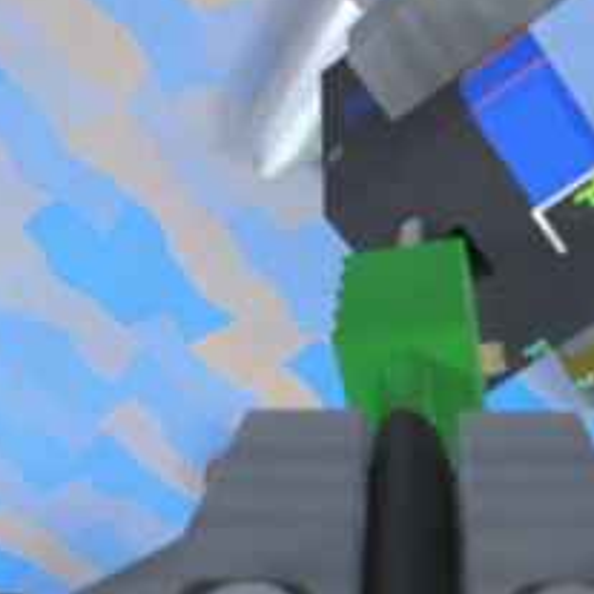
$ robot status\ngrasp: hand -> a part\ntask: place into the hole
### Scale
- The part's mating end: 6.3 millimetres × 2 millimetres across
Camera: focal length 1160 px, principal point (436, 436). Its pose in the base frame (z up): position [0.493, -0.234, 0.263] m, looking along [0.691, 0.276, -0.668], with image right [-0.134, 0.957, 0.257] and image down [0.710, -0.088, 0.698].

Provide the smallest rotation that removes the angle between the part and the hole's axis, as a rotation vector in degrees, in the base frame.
[-5, 0, -1]
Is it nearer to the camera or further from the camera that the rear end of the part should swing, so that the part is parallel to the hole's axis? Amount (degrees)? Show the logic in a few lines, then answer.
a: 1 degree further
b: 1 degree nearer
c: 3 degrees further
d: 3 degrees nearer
If it were straight, the part would be seen about 23° from end-on
It's seen about 22° from end-on
Its rear end leans 23 - 22 = 1° nearer to the camera, so its leading end points further from the camera
Final answer: a
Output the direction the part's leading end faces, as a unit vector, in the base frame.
[0.22, 0.27, -0.94]
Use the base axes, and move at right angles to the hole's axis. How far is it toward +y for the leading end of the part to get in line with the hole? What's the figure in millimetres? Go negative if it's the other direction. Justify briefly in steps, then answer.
Move to the right ≈ 5.2 mm, along [-0.33, 0.94, 0.11]
Move further from the camera ≈ 2.6 mm, along [0.92, 0.29, 0.27]
y: 5.2 × 0.94 + 2.6 × 0.29 = 5.6 mm
Final answer: 5.6
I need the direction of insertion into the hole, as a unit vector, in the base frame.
[0.22, 0.19, -0.96]
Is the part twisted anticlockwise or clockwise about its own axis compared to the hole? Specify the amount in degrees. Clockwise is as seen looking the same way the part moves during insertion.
clockwise, 26 degrees
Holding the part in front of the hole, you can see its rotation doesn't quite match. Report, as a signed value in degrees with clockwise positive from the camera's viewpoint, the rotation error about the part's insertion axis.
+26 degrees
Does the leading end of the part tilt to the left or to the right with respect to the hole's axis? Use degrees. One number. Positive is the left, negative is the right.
-4
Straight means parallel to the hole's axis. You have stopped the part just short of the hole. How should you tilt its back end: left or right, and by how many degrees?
Right, 4°
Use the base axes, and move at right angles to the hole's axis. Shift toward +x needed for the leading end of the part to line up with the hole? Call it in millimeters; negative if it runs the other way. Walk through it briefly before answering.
Move to the right ≈ 5.2 mm, along [-0.33, 0.94, 0.11]
Move further from the camera ≈ 2.6 mm, along [0.92, 0.29, 0.27]
x: 5.2 × -0.33 + 2.6 × 0.92 = 0.7 mm
Final answer: 0.7
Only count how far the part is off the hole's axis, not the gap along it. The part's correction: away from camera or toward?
Away from the camera.
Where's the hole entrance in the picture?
(467, 255)
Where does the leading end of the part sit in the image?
(414, 246)
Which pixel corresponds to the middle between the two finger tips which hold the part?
(412, 490)
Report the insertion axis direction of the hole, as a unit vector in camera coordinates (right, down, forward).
[-0.09, -0.53, 0.84]
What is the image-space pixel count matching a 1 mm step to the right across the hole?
9.4
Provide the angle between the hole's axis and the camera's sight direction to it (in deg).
24 degrees
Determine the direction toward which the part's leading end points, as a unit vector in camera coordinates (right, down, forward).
[-0.01, -0.53, 0.85]
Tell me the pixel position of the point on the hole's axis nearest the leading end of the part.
(467, 256)
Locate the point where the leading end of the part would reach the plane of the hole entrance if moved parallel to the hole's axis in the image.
(414, 244)
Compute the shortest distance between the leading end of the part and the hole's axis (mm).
5.8 mm
